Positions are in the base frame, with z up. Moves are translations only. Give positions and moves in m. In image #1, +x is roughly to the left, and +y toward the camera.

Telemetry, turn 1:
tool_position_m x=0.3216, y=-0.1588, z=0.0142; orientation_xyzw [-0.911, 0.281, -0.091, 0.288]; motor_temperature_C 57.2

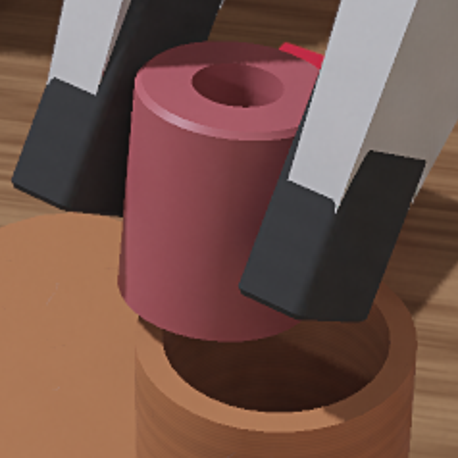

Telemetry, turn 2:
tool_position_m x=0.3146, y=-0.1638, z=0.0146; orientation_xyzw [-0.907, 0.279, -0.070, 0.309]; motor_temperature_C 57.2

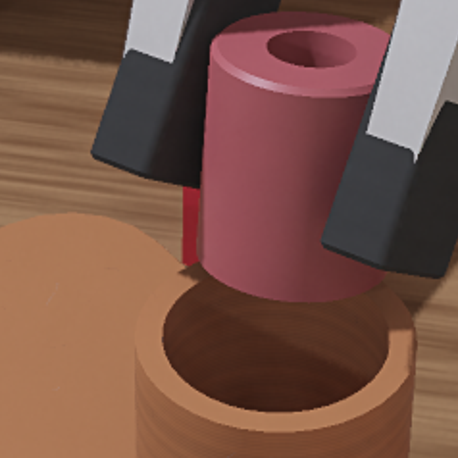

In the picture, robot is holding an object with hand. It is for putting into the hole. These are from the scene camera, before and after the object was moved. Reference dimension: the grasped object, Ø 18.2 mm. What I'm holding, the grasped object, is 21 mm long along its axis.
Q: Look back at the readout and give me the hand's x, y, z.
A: x=0.3146, y=-0.1638, z=0.0146
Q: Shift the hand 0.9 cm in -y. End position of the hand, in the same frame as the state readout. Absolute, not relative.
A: x=0.3146, y=-0.1728, z=0.0146
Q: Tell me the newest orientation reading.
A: [-0.907, 0.279, -0.070, 0.309]
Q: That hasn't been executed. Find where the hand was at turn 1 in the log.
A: x=0.3216, y=-0.1588, z=0.0142
